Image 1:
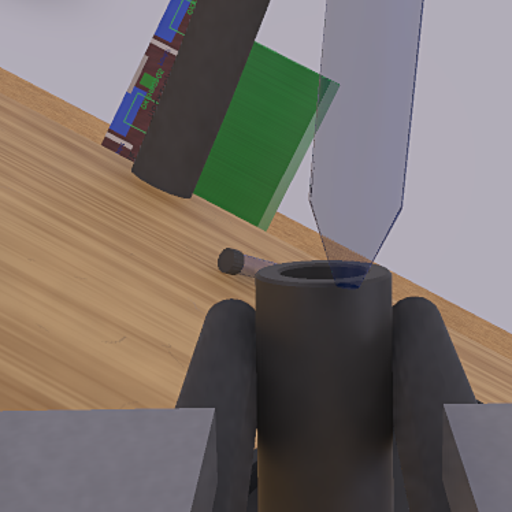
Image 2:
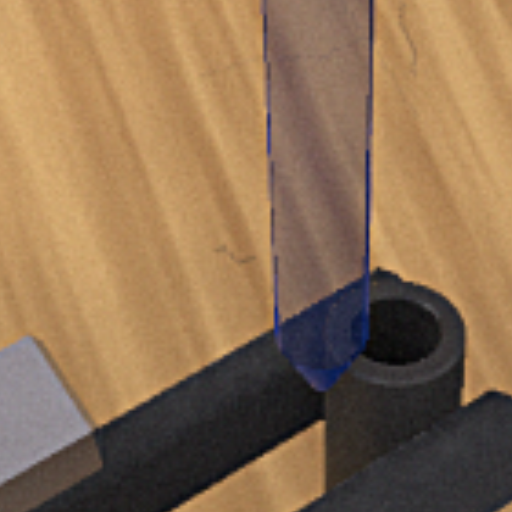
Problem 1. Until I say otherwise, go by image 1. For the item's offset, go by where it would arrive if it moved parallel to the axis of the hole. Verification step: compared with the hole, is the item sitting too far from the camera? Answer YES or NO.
NO

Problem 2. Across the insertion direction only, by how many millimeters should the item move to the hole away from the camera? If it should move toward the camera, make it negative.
+11.3 mm

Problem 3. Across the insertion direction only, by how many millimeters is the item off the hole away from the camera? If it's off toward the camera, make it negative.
-11.3 mm

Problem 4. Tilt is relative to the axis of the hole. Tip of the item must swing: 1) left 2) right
2

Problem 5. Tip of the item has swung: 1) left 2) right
1

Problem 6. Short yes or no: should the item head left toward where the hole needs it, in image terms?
Yes

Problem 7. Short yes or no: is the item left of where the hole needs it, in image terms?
No

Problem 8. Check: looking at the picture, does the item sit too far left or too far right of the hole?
Too far right

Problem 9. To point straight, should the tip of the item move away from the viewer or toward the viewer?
toward

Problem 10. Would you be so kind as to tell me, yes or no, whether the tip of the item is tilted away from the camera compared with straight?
Yes

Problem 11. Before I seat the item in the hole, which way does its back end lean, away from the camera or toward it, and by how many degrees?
Toward the camera, by 4 degrees.
